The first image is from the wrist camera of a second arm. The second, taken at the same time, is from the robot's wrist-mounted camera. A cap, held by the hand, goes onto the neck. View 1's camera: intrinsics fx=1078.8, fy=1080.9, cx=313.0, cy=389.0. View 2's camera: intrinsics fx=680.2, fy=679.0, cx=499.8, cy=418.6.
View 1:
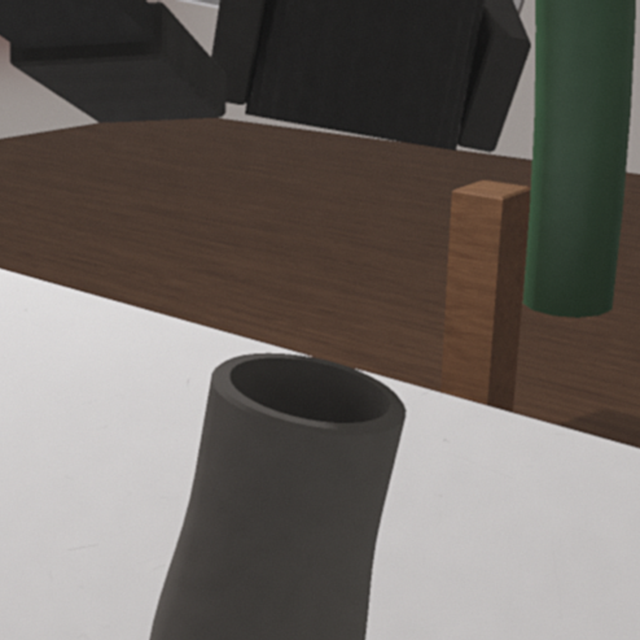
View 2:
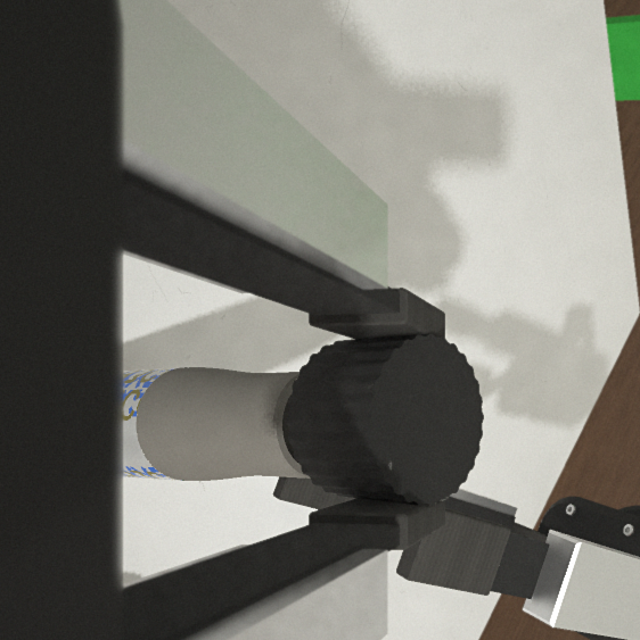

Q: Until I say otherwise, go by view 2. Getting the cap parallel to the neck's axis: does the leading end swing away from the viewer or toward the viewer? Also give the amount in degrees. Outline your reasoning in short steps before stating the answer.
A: If it were straight, the cap would be seen about 49° from end-on
It's seen about 42° from end-on
Its rear end leans 49 - 42 = 7° toward the viewer, so its leading end points away from the viewer
Answer: toward, 7°
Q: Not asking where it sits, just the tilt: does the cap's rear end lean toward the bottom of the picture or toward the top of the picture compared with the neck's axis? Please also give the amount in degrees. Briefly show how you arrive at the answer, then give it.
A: Leading end at (351, 418)
20 mm back along its center line: (413, 419)
If it were straight, that would be at (420, 418)
The difference has a component of 1.5 px toward the bottom of the picture
At about 4.43 px/mm, that's 1.5 / 4.43 = 0.3 mm
Its rear end leans asin(0.3 / 20) = 1° that way, so its leading end points toward the top of the picture
Answer: down, 1°
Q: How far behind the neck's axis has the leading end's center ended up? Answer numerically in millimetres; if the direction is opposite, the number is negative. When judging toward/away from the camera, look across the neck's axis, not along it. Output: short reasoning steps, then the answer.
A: View 2: leading end at (351, 418), neck at (315, 424)
View 1: leading end at (350, 132), neck at (310, 388)
Let g be the gap along the axis, d the offset away from view 2's camera, and s the offset downward in view 2
s ≈ -1.8 mm
In view 2 it looks 8.3 mm out along the axis: 0.73 g + 0.69 d = 8.3
In view 1 it looks 45.4 mm out along the axis: 0.94 g - 0.35 d - 0.05 s = 45.4
Solving: g = 37.8 mm, d = -28.0 mm
Answer: -28.0
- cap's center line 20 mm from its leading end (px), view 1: (370, 13)
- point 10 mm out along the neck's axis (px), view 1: (321, 331)
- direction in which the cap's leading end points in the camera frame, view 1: [-0.16, 0.96, 0.24]
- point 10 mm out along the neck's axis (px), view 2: (341, 424)
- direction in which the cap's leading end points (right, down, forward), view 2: [-0.82, -0.02, 0.58]
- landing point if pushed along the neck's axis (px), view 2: (241, 418)
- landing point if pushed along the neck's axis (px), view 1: (309, 334)
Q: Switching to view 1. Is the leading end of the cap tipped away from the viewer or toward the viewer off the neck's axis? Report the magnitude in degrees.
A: toward, 7°
